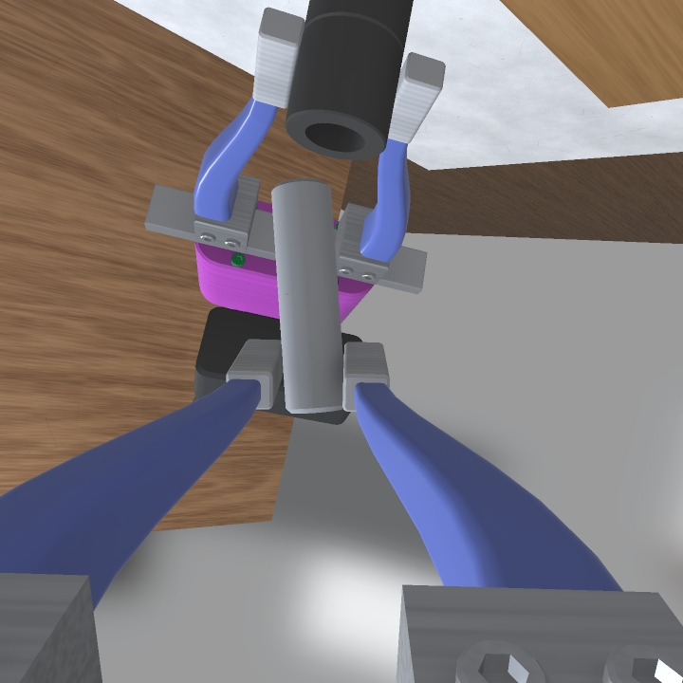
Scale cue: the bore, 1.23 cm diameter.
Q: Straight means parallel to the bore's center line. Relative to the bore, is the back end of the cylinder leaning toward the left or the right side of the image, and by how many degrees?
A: Toward the right side, 14.8 degrees

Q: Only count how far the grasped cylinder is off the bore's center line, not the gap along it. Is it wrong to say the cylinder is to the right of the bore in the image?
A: Yes

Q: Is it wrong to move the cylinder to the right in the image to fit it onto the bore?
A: No

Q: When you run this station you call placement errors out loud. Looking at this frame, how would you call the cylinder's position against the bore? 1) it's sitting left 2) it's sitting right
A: 1

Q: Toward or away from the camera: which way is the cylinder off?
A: Away from the camera
